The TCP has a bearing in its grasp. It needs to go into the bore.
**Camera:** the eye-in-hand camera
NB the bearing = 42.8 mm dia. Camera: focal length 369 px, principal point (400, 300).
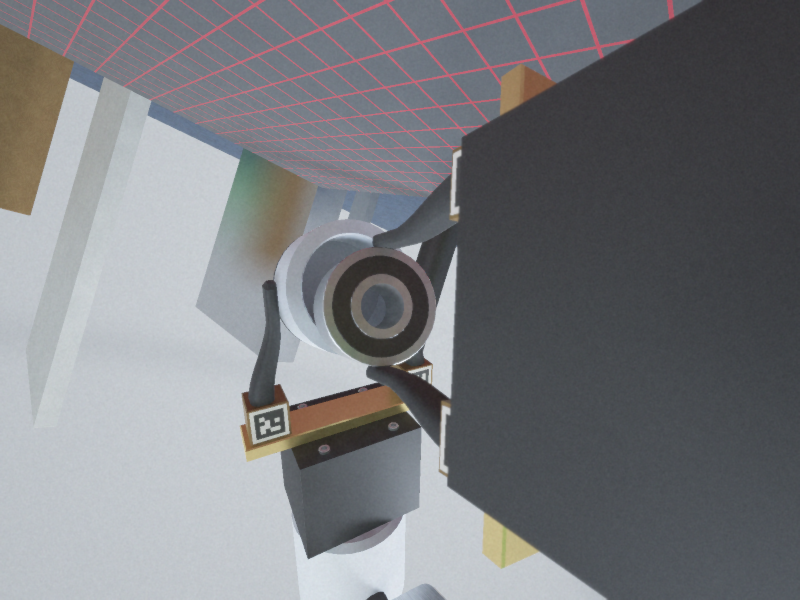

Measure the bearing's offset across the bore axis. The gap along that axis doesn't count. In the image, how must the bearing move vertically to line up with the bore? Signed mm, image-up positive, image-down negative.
+8.5 mm
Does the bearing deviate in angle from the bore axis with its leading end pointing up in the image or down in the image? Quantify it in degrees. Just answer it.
Down, 4°
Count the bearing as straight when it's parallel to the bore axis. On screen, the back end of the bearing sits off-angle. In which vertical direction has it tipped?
Up
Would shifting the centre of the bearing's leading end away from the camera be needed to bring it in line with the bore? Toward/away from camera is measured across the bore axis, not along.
No
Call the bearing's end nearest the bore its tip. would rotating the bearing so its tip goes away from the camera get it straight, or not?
no
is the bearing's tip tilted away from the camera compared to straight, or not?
yes
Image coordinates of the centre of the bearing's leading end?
(367, 308)
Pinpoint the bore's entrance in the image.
(354, 287)
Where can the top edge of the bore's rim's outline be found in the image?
(355, 234)
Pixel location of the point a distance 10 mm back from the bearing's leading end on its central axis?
(374, 307)
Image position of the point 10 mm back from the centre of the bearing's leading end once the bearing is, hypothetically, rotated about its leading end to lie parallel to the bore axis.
(378, 309)
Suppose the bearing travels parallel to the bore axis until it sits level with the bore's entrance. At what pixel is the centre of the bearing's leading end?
(362, 308)
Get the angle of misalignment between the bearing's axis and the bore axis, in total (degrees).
10°
